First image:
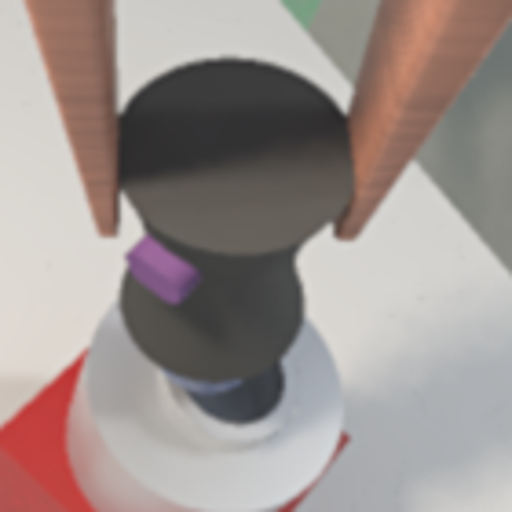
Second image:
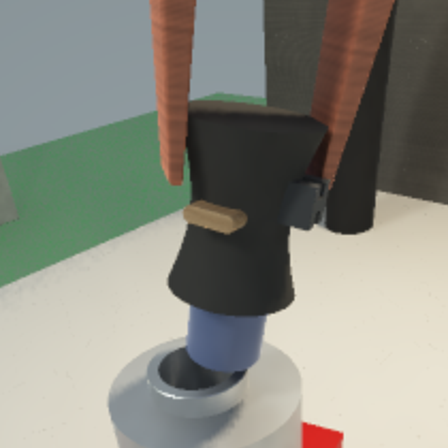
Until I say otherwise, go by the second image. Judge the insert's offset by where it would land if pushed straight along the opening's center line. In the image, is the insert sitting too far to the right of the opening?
Yes

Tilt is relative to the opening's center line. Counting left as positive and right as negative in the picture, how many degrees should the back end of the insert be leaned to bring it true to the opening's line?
11°

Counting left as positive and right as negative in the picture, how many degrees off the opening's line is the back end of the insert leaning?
-11°

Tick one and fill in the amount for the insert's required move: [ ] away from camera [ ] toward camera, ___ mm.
Away from camera, 2.5 mm

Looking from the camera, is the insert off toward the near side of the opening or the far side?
Near side

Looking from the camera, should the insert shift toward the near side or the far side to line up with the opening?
Far side

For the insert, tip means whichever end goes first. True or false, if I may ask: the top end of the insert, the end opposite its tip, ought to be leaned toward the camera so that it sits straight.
True
